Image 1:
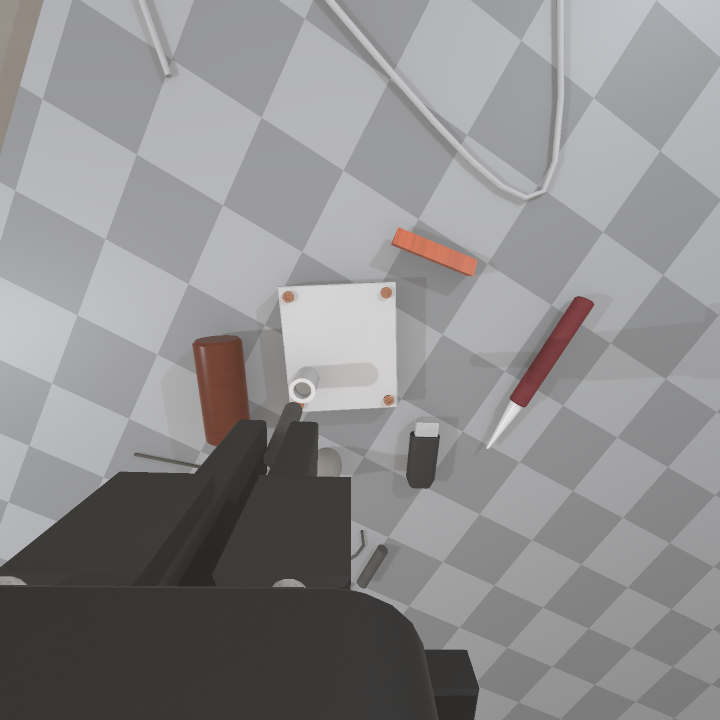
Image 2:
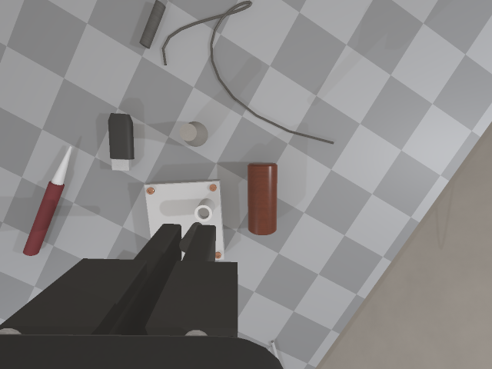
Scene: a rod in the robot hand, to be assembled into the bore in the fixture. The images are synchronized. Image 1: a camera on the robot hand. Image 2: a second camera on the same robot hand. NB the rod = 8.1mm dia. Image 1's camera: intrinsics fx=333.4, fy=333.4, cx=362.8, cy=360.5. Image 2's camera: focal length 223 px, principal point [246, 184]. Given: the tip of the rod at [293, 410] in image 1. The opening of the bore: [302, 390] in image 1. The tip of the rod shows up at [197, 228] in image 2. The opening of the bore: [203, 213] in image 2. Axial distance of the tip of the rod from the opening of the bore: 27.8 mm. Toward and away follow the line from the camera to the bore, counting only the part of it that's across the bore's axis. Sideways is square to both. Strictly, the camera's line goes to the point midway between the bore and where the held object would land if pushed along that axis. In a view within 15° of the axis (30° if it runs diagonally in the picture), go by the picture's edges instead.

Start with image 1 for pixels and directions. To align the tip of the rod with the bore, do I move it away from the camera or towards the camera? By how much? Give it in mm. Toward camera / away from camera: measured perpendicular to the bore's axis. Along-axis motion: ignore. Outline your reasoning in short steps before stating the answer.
Image 1: tip at [293, 410], bore at [302, 390]
Image 2: tip at [197, 228], bore at [203, 213]
Let g be the gap along the axis, d the offset away from image 1's camera, and s the offset to the right in image 1
s ≈ -0.5 mm
In image 1 it looks 9.2 mm out along the axis: 0.37 g + 0.93 d = 9.2
In image 2 it looks 10.2 mm out along the axis: 0.33 g - 0.94 d + 0.06 s = 10.2
Solving: g = 27.7 mm, d = -1.1 mm
=> away, 1.1 mm

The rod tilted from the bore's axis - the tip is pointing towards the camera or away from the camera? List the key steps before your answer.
If it were straight, the rod would be seen about 25° from end-on
It's seen about 31° from end-on
Its tail end leans 31 - 25 = 6° away from the camera, so its tip points towards the camera
=> towards
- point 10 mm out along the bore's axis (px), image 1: [299, 398]
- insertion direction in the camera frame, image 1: [-0.04, -0.26, 0.96]
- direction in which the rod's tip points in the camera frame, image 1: [-0.01, -0.36, 0.93]
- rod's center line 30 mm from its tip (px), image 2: [188, 242]
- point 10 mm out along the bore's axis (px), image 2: [201, 217]
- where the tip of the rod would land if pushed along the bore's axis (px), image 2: [203, 215]
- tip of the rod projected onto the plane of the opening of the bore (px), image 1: [302, 388]
